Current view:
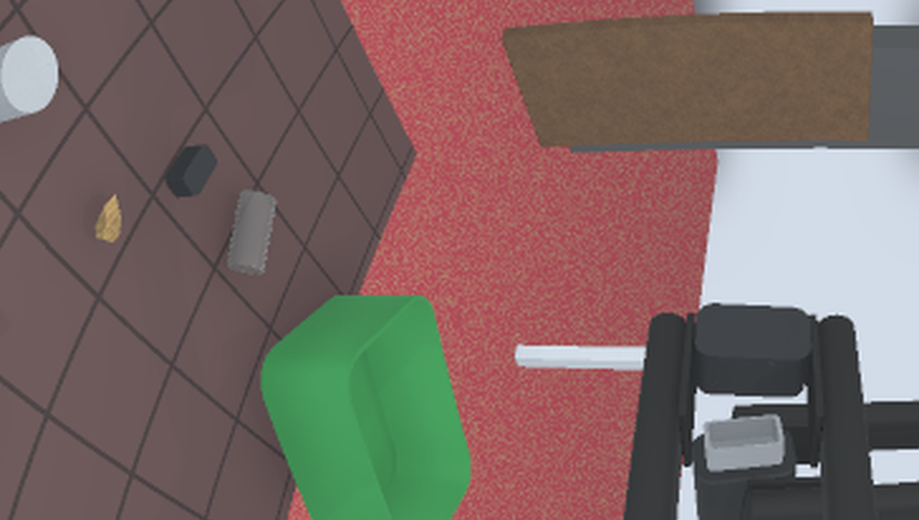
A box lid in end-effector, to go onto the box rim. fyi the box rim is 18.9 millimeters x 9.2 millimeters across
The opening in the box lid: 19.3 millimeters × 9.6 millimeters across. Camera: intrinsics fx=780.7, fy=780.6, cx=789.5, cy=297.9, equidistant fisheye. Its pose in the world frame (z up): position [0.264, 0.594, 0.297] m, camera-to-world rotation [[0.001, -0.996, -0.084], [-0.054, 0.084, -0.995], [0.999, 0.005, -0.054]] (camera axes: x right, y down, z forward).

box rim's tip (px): (743, 432)
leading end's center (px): (750, 370)
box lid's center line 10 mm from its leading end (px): (752, 342)
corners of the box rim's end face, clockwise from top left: (702, 421), (779, 414), (785, 443), (706, 451)
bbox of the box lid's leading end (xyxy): [694, 342, 804, 399]
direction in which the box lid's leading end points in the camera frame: [-0.09, 0.66, 0.75]
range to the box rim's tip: 19.0 cm
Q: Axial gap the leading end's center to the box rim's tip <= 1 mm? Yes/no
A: no
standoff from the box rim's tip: 24.3 mm
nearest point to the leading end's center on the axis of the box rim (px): (743, 364)
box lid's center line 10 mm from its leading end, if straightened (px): (750, 338)
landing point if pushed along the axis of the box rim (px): (749, 438)
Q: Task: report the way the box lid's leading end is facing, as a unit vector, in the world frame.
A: [-0.72, -0.68, -0.13]
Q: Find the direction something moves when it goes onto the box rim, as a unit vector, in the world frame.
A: [-0.80, -0.60, -0.07]
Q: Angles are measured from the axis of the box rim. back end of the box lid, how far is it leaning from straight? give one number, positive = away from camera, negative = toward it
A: -7°
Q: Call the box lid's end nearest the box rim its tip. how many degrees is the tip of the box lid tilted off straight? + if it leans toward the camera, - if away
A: -7°
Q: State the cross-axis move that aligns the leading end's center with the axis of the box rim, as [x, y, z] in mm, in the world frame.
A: [1.2, -1.3, -1.6]
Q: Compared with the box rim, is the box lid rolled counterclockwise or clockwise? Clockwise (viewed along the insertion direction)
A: clockwise
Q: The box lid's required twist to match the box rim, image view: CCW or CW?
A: CCW
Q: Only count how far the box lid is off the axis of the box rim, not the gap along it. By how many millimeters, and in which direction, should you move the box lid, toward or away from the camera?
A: 1.9 mm away from the camera
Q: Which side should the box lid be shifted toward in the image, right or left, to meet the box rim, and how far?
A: Left, 1.5 mm
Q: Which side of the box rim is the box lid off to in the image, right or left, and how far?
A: Right, 1.5 mm
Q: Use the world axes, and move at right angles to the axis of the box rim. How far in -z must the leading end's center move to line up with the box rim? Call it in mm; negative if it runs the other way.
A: 1.6
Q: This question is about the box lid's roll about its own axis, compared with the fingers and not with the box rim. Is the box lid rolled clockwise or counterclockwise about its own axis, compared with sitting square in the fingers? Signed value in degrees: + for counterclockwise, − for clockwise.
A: 0
